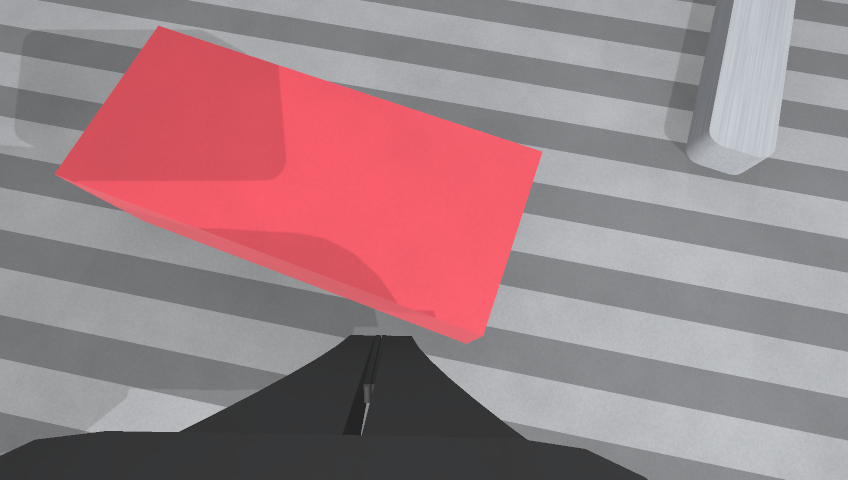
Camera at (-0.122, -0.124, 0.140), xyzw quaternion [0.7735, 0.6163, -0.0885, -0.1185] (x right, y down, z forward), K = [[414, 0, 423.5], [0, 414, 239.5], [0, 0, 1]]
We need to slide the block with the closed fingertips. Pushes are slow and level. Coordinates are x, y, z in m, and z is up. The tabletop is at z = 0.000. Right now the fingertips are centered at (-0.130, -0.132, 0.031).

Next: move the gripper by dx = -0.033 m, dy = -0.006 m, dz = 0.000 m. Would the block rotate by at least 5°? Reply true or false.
true
